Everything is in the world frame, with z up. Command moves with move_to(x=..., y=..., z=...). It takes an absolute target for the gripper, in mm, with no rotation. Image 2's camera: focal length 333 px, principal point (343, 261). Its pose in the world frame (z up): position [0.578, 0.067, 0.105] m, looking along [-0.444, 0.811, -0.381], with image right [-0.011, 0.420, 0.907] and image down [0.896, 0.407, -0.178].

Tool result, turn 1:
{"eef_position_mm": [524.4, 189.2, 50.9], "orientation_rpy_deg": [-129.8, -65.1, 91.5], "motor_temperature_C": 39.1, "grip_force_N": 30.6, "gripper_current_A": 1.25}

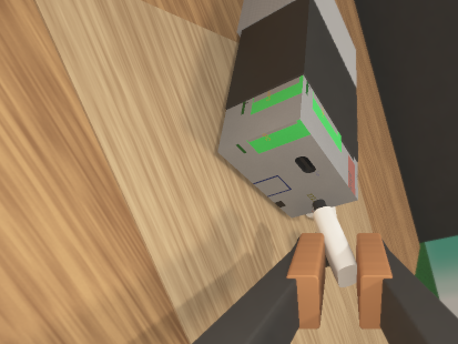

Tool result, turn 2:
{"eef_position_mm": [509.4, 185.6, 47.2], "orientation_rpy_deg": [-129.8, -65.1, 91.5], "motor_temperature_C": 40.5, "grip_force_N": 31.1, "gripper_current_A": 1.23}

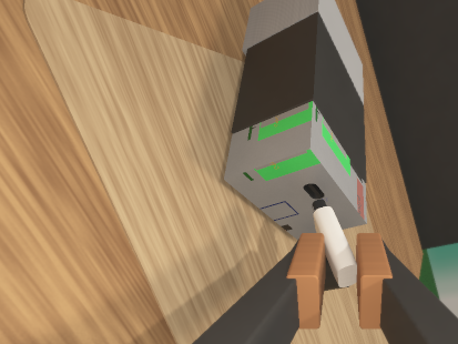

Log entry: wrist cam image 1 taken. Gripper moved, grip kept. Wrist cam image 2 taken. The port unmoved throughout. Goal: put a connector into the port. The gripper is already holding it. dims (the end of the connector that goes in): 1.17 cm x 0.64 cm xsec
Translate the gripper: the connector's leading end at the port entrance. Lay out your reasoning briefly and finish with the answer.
Now at [509.4, 185.6, 47.2]
Move by [-6.2, -5.3, -0.1]
x: 509.4 - 6.2 = 503.2
y: 185.6 - 5.3 = 180.3
z: 47.2 - 0.1 = 47.1
Final answer: move_to(x=503.2, y=180.3, z=47.1)

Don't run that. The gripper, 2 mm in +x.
move_to(x=511.4, y=185.6, z=47.2)

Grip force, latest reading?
31.1 N
